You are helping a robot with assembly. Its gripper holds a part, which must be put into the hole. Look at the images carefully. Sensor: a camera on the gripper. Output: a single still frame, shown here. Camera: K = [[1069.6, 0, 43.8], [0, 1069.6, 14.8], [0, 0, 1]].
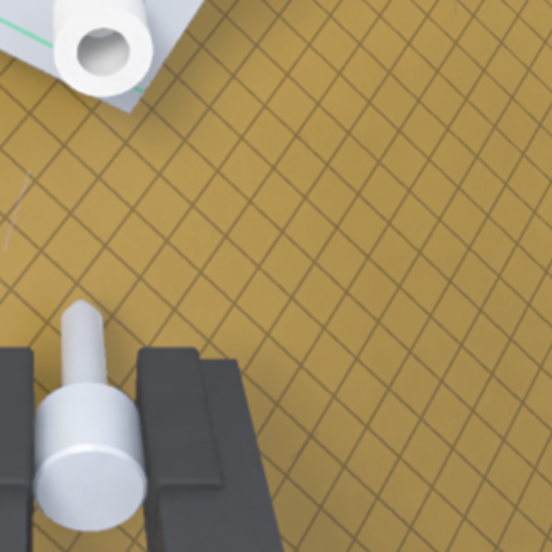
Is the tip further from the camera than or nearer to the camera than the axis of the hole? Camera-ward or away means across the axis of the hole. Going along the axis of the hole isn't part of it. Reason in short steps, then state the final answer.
Tip at (80, 305), hole at (103, 52)
Gap along the axis ≈ 0.1 mm
Pushed straight in, it lands at (80, 305)
Its miss has a component of 249.9 px further from the camera
Scale that way ≈ 5.66 px/mm
Offset = 249.9 / 5.66 = 44.2 mm
Final answer: Further
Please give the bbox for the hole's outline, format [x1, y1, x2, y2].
[76, 27, 130, 76]
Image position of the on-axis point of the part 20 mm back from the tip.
(85, 394)
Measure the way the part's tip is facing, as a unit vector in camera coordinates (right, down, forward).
[0.00, -0.38, 0.92]
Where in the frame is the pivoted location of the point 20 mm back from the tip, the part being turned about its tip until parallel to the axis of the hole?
(85, 394)
